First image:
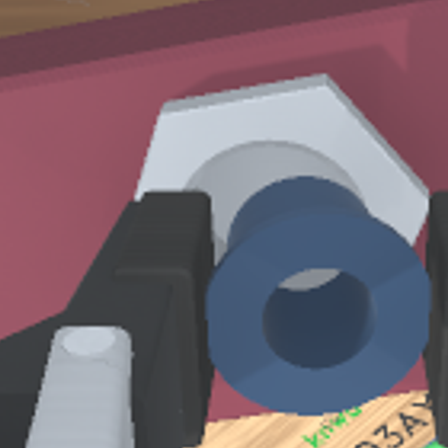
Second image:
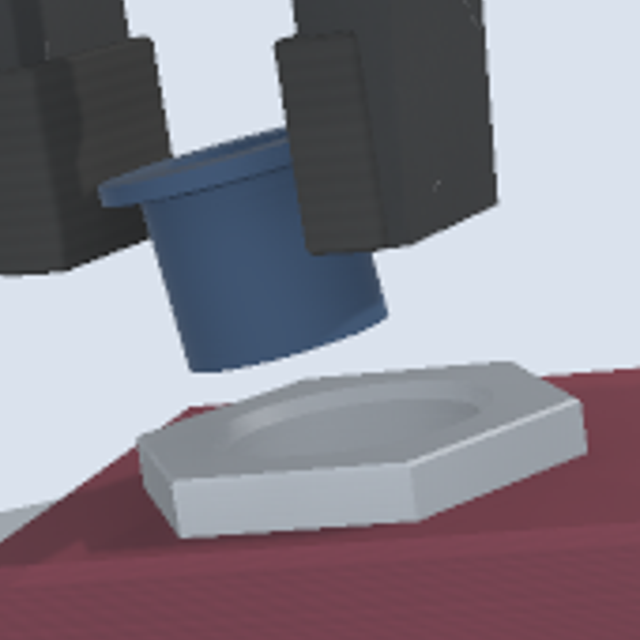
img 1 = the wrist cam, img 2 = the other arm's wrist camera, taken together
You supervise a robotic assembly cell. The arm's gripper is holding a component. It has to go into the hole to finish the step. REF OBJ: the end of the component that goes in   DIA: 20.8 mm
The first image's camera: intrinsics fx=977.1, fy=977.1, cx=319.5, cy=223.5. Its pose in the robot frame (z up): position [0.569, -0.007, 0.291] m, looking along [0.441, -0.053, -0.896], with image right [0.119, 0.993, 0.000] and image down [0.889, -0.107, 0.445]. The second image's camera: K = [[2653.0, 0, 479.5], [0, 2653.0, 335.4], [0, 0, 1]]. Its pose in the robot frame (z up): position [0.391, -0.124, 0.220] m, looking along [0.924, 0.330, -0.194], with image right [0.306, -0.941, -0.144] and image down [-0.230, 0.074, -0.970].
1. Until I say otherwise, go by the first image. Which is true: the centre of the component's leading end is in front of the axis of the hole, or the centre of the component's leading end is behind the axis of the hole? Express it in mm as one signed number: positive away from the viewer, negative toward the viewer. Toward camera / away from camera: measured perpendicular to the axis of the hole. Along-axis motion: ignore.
-3
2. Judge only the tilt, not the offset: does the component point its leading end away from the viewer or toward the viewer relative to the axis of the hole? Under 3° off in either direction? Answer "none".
none
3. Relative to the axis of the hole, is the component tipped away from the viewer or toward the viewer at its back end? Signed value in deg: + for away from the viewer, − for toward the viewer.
-2
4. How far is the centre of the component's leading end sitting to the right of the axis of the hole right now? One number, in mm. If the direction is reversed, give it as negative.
4
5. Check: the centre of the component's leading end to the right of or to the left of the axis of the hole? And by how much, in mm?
4 mm right
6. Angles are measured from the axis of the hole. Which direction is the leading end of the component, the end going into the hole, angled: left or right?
left
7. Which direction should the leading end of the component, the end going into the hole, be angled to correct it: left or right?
right
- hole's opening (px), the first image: [272, 231]
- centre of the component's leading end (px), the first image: [302, 245]
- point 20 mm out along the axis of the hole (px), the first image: [265, 301]
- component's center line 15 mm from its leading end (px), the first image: [314, 298]
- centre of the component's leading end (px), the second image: [289, 341]
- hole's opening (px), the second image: [352, 416]
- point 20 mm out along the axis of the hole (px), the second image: [321, 223]
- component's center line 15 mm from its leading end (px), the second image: [248, 198]
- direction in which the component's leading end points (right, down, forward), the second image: [0.26, 0.95, 0.16]
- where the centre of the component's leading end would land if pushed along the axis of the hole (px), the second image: [302, 424]
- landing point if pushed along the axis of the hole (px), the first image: [303, 218]
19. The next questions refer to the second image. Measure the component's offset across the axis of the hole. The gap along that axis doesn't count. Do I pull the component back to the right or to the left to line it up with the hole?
right
